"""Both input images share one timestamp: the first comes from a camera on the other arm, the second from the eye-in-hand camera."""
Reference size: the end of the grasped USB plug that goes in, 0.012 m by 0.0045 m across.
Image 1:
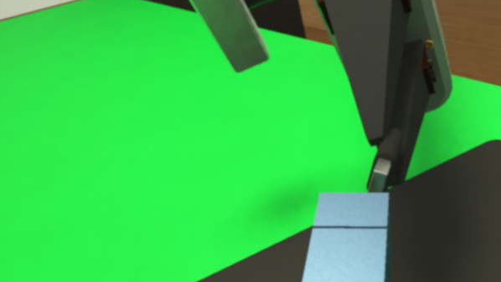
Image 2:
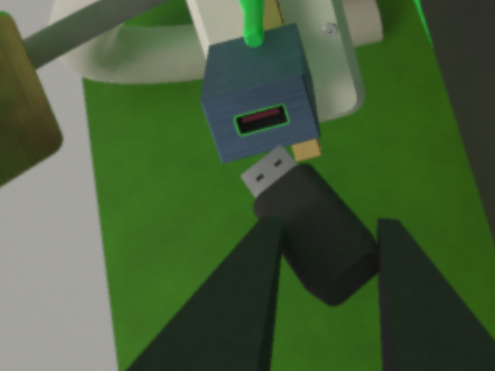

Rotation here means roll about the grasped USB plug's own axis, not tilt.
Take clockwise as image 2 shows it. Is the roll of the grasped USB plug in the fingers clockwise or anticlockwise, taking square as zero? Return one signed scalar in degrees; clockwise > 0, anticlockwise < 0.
-32
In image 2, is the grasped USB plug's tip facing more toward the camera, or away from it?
Away
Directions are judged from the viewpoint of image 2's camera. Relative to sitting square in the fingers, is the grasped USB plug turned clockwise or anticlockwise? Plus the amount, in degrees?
Anticlockwise, 32°
